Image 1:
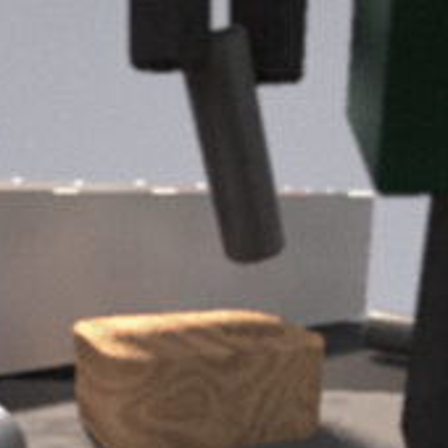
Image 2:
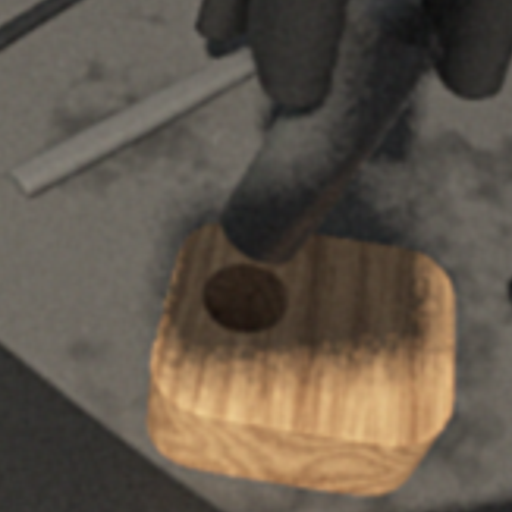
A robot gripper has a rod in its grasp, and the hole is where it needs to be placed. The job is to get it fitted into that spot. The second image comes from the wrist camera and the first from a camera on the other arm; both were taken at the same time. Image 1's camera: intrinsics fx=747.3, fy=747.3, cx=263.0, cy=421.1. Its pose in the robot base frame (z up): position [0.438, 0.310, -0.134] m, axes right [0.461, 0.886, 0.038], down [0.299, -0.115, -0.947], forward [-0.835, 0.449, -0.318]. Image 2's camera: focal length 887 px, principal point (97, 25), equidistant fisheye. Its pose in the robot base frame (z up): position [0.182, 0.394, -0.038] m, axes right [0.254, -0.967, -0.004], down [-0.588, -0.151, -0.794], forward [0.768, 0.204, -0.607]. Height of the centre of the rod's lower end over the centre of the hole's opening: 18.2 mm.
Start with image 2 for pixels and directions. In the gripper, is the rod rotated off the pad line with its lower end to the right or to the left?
left

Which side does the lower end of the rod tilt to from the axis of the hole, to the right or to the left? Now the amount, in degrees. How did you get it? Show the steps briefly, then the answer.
Lower end at (257, 234)
30 mm back along its center line: (341, 110)
If it were straight, that would be at (281, 101)
The difference has a component of 60.9 px to the right
At about 6.84 px/mm, that's 60.9 / 6.84 = 8.9 mm
Its top leans asin(8.9 / 30) = 17° that way, so its lower end points to the left
So: left, 17°
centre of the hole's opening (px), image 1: (252, 331)
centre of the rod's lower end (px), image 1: (256, 255)
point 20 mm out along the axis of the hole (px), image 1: (255, 247)
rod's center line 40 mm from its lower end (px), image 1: (217, 71)
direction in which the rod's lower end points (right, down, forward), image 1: [0.20, 0.85, 0.49]
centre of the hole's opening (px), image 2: (245, 297)
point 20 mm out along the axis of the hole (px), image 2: (259, 228)
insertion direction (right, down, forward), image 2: [0.00, 0.79, 0.61]
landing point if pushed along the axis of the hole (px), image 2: (244, 296)
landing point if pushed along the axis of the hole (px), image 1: (254, 331)
